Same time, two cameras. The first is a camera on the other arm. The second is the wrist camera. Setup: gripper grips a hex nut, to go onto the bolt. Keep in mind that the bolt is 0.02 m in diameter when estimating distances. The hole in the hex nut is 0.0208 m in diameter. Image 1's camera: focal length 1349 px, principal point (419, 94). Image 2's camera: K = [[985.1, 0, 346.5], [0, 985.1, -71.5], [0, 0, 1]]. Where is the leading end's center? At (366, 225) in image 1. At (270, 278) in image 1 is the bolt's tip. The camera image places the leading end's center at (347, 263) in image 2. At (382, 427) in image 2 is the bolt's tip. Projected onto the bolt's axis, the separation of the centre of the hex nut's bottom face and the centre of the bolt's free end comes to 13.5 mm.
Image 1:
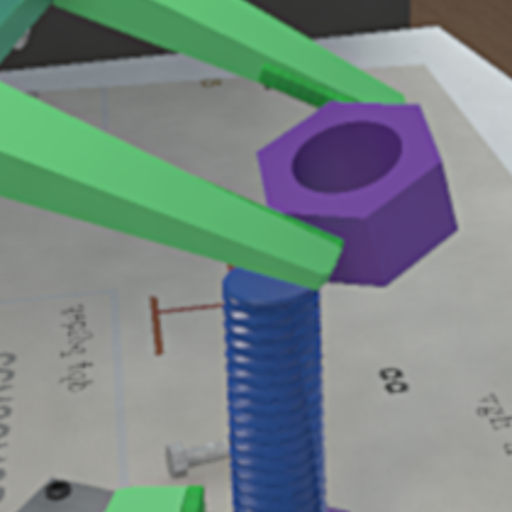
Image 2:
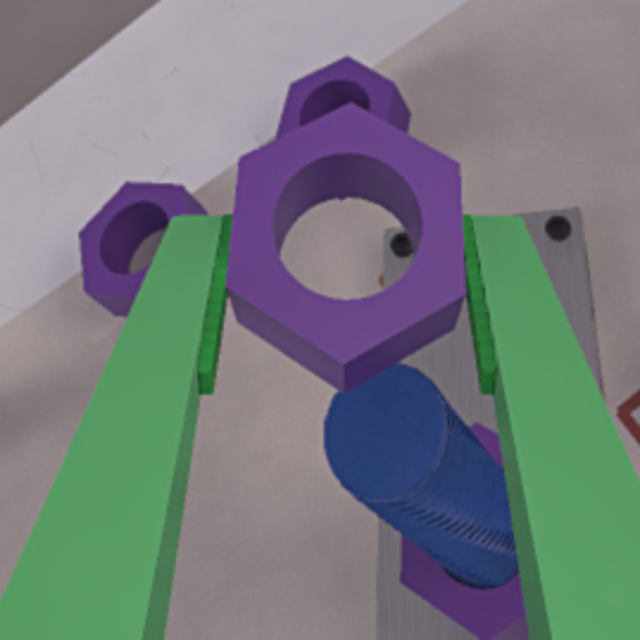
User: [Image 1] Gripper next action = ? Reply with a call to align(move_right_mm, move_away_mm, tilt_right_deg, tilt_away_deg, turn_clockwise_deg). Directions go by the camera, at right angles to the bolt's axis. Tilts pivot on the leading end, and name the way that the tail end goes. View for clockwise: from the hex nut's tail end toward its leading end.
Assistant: align(-18.6, 6.2, 12, 16, 0)

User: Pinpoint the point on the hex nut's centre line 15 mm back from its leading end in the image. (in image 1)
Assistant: (349, 164)

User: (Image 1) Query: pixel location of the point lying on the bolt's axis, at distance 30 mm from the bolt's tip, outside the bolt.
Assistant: (265, 135)

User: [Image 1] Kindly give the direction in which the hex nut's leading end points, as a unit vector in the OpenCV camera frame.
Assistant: [0.19, 0.80, 0.57]

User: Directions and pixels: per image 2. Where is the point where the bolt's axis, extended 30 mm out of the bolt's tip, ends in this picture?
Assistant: (312, 356)

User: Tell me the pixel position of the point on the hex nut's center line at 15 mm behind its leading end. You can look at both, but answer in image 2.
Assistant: (347, 227)

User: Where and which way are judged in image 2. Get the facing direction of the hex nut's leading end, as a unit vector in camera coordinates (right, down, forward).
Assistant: [0.00, 0.60, 0.80]

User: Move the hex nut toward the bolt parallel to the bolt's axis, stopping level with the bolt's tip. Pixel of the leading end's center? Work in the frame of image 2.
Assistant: (374, 297)

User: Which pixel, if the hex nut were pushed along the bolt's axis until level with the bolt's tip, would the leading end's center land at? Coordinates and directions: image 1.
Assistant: (367, 289)

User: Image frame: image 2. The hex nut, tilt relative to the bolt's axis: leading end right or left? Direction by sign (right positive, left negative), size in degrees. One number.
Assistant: -19

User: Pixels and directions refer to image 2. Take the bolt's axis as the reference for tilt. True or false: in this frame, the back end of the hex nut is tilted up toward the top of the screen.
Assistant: False
